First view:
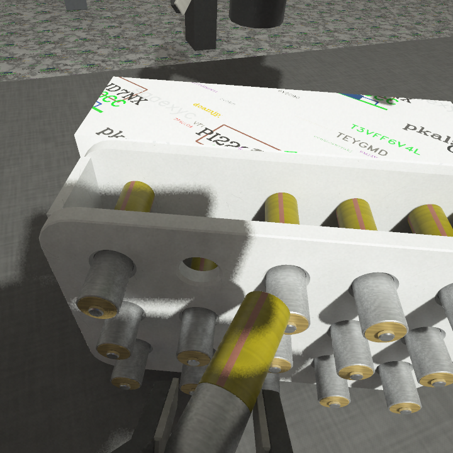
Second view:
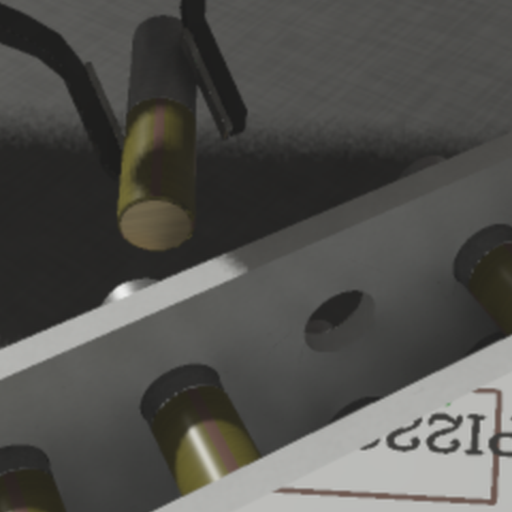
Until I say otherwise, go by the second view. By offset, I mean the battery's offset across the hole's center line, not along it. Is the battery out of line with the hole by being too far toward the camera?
Yes

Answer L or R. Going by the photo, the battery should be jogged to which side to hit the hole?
R

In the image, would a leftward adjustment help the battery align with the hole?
No

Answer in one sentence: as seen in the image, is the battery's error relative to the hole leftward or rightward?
Its error is leftward.

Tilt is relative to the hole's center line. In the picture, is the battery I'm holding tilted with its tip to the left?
Yes
